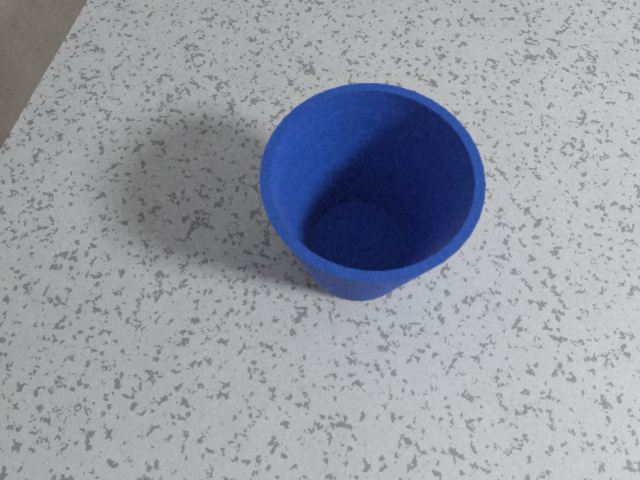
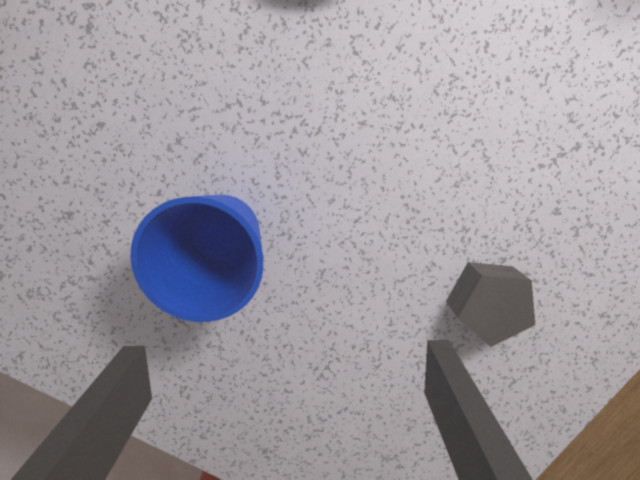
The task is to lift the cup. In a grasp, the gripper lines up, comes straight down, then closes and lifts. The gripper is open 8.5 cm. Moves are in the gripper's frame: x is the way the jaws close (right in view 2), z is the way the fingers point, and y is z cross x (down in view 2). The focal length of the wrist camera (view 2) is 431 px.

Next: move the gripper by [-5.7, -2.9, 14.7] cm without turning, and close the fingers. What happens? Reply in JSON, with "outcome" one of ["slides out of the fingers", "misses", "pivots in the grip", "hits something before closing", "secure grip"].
{"outcome": "slides out of the fingers"}

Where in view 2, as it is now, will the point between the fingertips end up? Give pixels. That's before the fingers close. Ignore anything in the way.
[208, 196]
